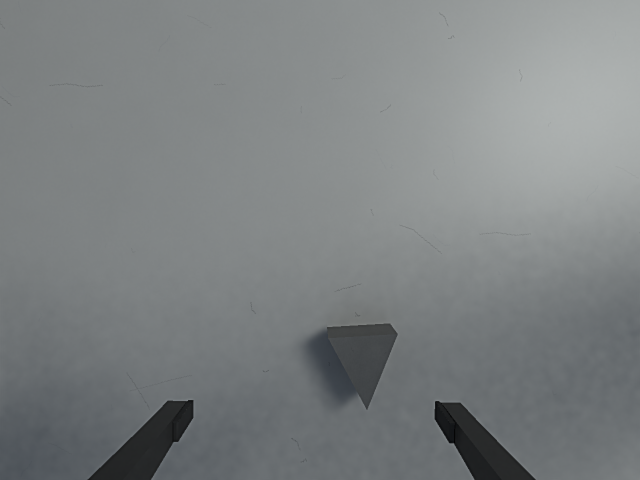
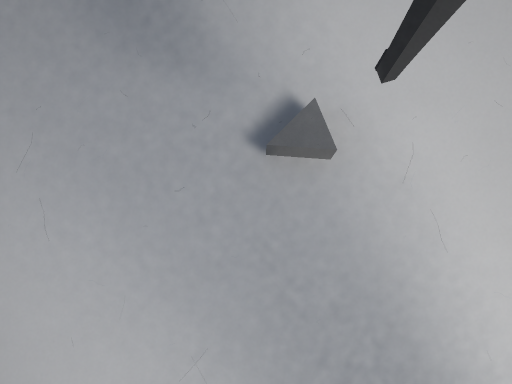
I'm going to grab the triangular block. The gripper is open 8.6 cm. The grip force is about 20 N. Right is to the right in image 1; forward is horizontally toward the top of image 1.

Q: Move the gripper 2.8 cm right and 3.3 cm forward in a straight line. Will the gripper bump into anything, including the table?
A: No.
